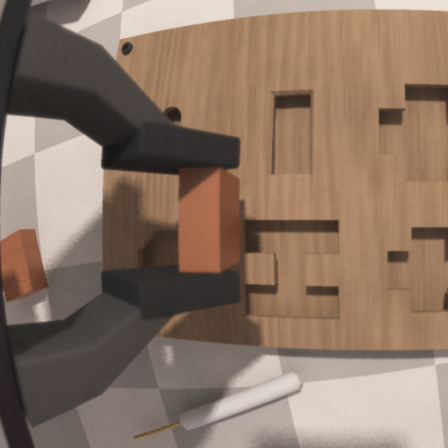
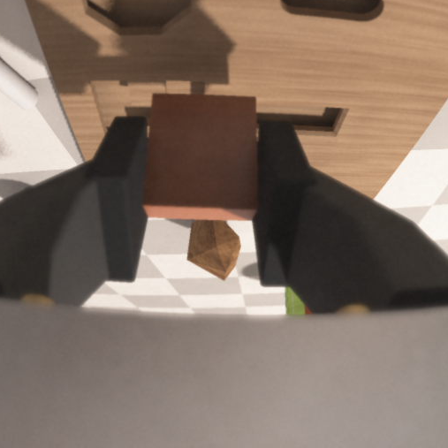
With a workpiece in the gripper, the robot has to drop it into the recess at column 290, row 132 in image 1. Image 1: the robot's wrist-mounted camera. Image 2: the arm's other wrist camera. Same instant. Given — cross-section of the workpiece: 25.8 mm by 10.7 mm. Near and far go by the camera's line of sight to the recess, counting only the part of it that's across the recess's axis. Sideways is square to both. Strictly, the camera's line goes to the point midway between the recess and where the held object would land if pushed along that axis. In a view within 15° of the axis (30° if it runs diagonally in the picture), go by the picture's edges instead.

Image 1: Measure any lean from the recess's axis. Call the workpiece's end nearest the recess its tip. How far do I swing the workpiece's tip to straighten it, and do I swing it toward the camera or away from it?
9°, toward the camera

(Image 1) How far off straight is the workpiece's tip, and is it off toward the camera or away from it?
9°, away from the camera

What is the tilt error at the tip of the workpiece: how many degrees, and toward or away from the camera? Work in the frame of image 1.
9° away from the camera

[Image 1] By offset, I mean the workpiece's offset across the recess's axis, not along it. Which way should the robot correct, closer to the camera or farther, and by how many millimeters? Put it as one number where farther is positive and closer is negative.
-6.3 mm

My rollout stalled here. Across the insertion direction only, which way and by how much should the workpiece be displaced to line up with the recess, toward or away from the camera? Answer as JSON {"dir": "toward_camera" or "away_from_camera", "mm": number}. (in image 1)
{"dir": "toward_camera", "mm": 6.3}

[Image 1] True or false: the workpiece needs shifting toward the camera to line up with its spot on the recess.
True

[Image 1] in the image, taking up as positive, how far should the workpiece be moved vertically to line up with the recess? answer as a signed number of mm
+34.7 mm
